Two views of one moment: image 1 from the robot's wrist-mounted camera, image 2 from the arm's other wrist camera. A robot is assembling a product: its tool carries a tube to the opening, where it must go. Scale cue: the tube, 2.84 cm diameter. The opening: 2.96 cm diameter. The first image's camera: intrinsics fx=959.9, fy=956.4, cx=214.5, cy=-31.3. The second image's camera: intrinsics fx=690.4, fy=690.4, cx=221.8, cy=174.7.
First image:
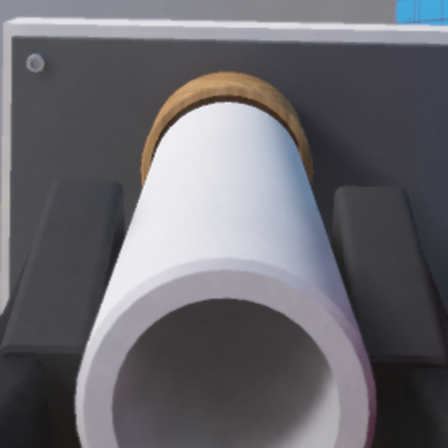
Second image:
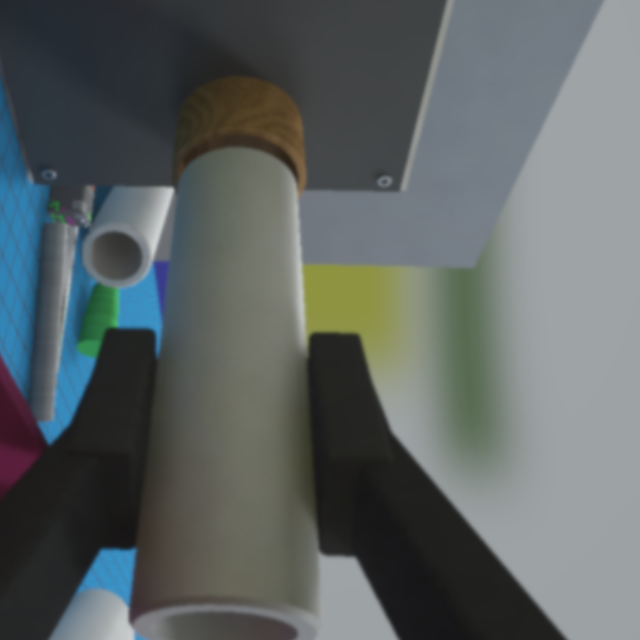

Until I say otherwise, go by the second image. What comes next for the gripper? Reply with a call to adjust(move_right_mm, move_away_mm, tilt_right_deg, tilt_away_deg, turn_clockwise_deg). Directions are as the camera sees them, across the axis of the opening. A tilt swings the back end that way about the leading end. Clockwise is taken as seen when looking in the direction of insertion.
adjust(0.1, 0.2, 0, 0, 0)
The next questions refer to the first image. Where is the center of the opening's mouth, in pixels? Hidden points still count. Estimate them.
(227, 171)
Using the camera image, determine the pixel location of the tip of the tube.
(227, 177)
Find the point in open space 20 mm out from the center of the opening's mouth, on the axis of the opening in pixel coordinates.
(226, 198)
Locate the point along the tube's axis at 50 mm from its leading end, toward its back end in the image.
(226, 266)
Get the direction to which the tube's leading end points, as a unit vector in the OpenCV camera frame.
[0.01, -0.02, 1.00]
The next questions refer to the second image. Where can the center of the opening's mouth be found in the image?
(237, 180)
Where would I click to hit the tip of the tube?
(237, 191)
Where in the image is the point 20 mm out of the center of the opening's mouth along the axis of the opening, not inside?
(236, 242)
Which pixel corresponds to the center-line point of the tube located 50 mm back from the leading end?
(231, 380)
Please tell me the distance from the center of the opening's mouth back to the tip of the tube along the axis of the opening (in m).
0.0042 m
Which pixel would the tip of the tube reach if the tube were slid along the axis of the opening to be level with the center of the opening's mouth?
(237, 179)
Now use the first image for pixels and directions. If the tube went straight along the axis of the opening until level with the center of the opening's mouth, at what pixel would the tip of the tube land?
(227, 172)
